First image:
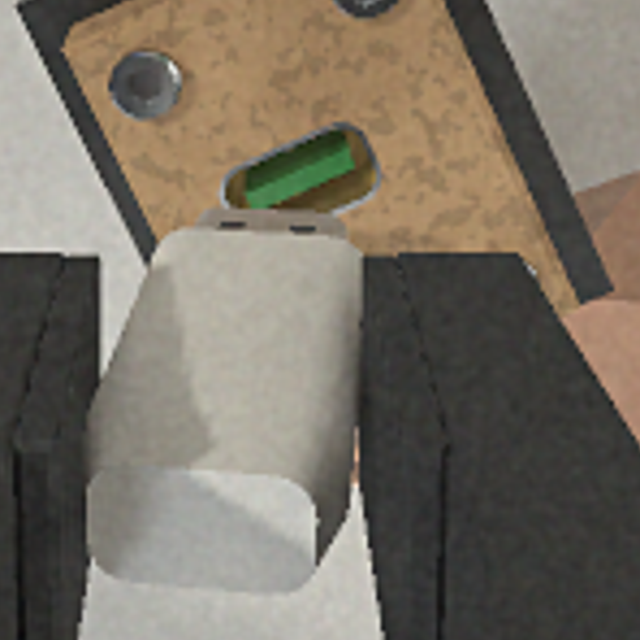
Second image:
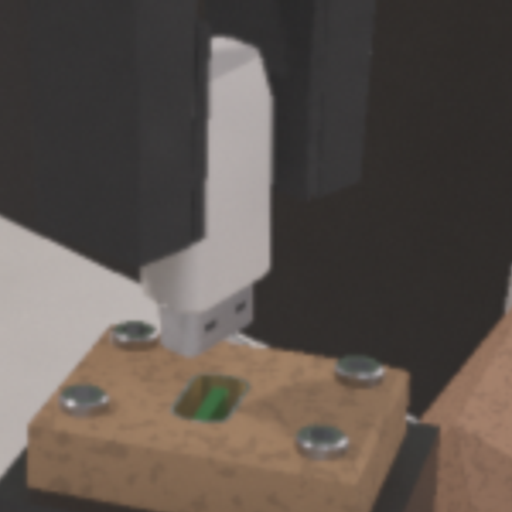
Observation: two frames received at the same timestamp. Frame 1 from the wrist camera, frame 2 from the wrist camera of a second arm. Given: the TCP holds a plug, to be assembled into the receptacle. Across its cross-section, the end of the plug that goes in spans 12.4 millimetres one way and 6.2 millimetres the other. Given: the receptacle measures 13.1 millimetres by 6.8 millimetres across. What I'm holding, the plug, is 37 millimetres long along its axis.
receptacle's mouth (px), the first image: (300, 184)
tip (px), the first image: (272, 244)
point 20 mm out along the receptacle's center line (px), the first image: (313, 275)
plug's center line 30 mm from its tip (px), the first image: (217, 461)
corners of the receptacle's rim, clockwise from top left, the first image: (216, 180), (352, 119), (384, 188), (249, 248)
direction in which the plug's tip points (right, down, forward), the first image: [0.14, -0.24, 0.96]
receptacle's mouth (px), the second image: (210, 398)
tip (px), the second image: (206, 331)
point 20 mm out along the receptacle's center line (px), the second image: (215, 250)
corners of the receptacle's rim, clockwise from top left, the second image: (199, 372), (250, 381), (222, 424), (169, 415)
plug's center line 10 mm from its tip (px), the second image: (205, 261)
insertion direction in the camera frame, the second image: [0.01, 0.95, 0.32]
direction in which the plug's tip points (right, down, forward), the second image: [0.06, 0.89, 0.46]
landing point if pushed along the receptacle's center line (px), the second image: (203, 408)
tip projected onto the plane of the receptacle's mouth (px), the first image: (268, 198)
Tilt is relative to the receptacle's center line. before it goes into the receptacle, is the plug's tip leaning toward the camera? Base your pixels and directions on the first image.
yes
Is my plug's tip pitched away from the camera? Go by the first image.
No.
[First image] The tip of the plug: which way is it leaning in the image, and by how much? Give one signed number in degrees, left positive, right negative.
-8.4°
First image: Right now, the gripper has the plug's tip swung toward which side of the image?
Right
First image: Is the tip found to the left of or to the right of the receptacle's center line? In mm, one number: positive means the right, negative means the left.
-2.9
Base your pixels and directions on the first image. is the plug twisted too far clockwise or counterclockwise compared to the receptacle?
clockwise
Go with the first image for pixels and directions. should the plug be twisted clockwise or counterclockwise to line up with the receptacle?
counterclockwise
